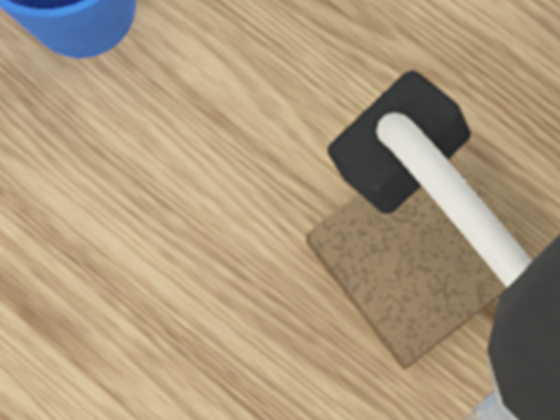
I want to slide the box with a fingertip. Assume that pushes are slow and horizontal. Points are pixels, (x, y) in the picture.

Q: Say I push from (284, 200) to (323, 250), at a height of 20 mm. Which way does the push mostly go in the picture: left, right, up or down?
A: down

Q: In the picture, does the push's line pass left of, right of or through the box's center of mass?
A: Left of it

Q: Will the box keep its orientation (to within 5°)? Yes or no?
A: No
